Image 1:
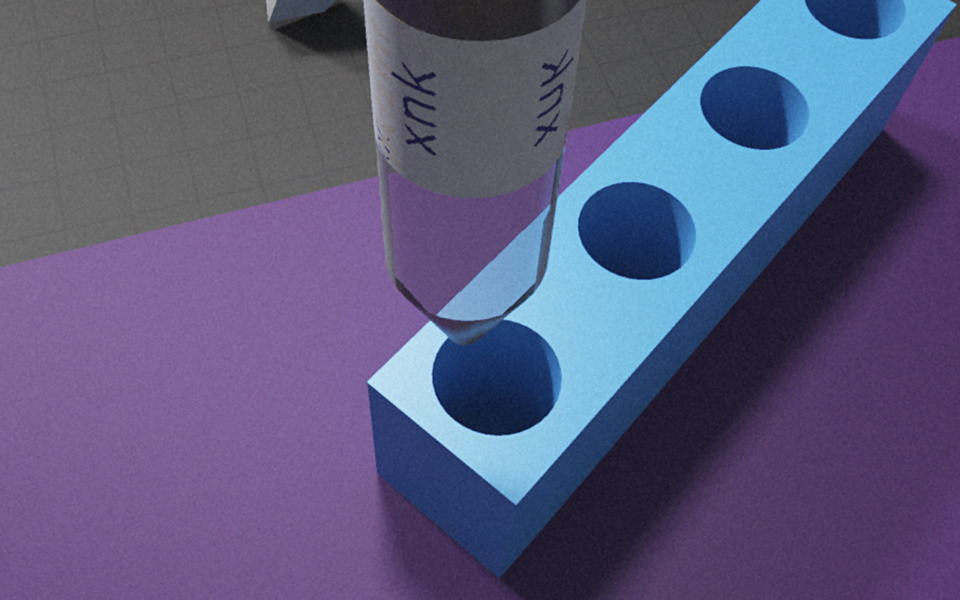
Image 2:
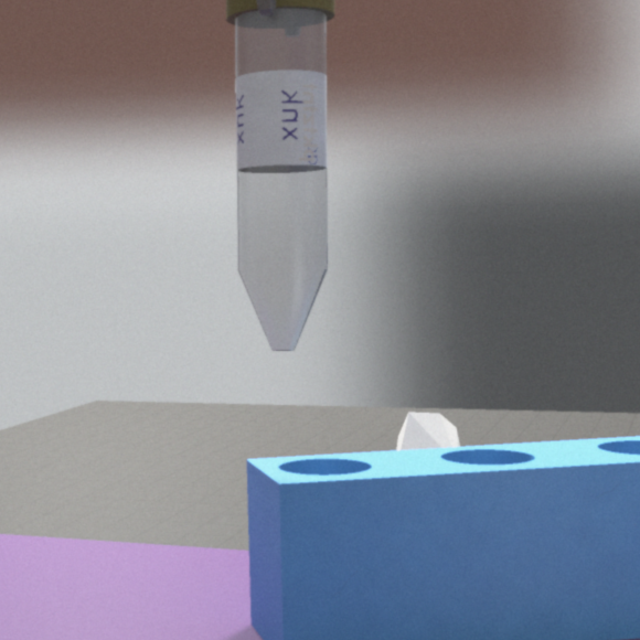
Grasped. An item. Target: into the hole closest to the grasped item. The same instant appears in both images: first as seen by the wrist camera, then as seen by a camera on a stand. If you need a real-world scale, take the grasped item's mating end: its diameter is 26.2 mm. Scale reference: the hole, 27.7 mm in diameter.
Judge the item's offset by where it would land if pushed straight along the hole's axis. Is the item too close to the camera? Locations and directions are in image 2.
Yes.
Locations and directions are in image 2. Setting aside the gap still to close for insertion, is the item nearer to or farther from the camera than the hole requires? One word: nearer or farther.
nearer
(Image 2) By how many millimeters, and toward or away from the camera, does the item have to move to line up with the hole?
2.6 mm away from the camera.
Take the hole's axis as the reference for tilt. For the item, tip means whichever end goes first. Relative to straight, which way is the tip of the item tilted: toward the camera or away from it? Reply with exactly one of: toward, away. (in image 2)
toward
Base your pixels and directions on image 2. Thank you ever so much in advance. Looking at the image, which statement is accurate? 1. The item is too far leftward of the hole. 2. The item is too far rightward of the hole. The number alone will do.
1
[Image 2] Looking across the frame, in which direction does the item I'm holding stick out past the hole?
To the left.
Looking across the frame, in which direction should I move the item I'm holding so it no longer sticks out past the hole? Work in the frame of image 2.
To the right.
